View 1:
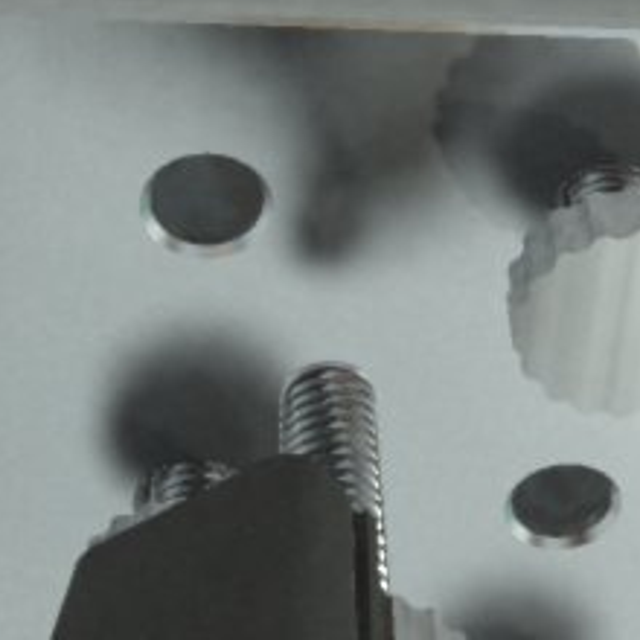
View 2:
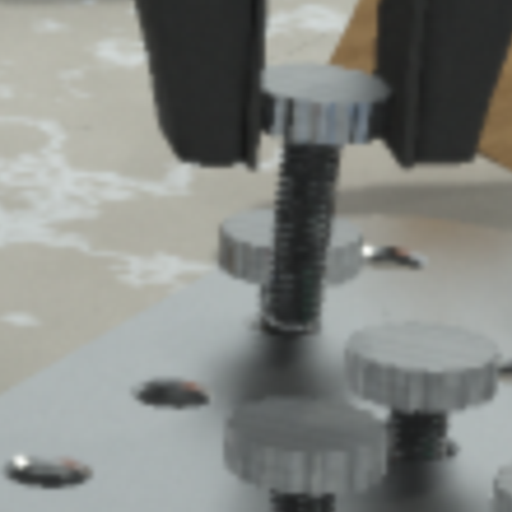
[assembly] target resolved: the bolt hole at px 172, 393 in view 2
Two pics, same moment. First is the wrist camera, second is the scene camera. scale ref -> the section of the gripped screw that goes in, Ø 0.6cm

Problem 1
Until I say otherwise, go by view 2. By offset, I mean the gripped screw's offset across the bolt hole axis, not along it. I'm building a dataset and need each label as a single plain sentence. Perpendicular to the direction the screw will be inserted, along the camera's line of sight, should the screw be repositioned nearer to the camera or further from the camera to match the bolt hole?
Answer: It should be repositioned nearer to the camera.
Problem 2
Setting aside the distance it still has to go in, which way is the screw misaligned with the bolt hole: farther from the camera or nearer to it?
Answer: Farther
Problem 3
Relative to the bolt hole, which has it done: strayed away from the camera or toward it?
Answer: away
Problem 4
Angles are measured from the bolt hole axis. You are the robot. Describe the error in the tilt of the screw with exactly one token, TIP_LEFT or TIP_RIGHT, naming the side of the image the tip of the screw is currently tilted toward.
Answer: TIP_LEFT
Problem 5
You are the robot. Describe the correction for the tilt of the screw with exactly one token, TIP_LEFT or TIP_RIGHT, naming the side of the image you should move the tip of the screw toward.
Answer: TIP_RIGHT
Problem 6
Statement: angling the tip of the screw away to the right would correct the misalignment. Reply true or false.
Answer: true
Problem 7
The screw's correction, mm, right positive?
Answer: -11.1 mm
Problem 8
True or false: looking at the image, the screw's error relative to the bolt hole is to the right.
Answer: True
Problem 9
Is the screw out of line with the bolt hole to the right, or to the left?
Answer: right
